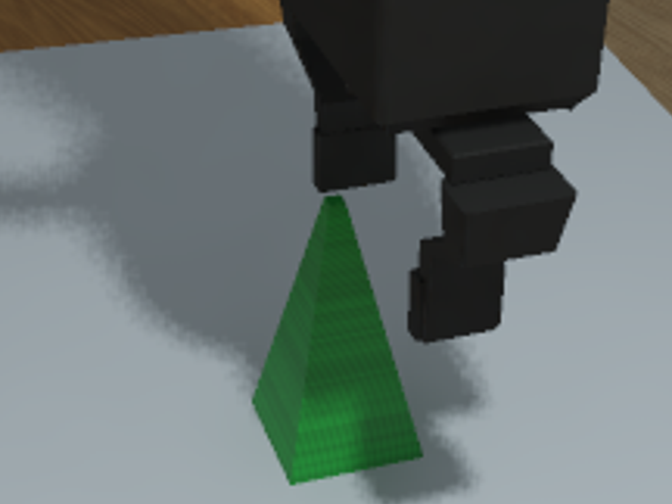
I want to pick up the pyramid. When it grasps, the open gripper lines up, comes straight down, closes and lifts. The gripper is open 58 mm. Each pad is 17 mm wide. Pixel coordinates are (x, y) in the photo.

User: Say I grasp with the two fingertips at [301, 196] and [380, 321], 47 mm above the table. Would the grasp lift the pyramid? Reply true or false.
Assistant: true
